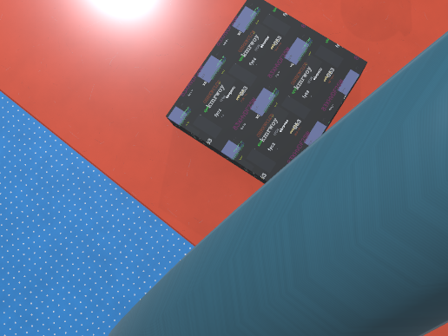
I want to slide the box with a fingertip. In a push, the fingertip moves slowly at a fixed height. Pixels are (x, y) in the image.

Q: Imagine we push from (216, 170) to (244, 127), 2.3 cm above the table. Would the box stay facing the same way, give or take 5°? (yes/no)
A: yes
